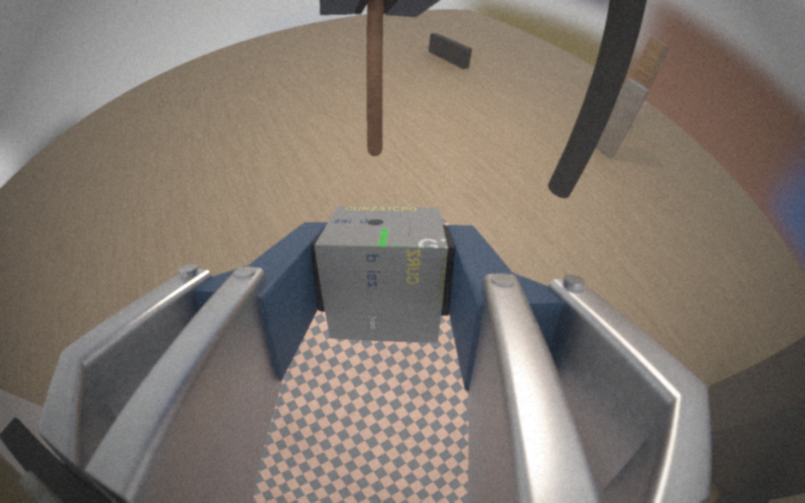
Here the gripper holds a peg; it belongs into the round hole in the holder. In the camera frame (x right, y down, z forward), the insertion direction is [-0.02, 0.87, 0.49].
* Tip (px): [375, 156]
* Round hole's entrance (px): [375, 222]
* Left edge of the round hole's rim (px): [367, 222]
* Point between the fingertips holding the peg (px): [375, 4]
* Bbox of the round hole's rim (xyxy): [367, 219, 383, 225]
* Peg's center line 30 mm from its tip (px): [374, 43]
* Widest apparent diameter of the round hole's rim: 16 px
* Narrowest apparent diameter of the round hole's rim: 6 px
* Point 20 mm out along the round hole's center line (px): [373, 154]
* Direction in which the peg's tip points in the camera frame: [-0.02, 0.87, 0.49]
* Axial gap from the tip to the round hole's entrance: 19.9 mm
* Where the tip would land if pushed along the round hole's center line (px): [376, 224]
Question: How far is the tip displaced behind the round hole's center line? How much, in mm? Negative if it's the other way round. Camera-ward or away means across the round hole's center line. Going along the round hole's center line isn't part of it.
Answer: -1.8
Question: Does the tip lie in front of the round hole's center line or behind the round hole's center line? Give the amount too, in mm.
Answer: In front, 1.8 mm
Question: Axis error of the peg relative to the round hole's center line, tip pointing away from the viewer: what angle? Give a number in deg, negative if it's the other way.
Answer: 0.0
